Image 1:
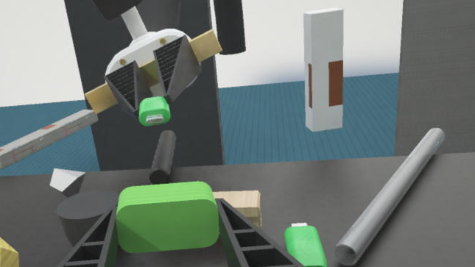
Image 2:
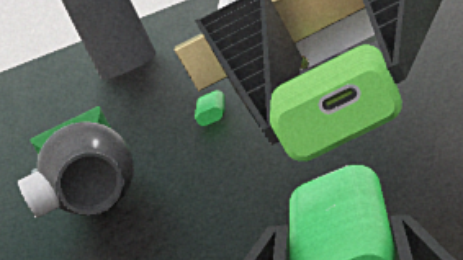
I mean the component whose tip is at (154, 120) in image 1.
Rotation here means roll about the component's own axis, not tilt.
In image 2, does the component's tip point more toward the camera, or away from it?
away
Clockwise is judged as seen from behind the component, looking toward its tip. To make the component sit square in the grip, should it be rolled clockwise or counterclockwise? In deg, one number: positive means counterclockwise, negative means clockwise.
-18
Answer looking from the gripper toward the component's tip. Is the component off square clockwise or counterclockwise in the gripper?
counterclockwise
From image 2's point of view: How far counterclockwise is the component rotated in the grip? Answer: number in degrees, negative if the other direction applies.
18
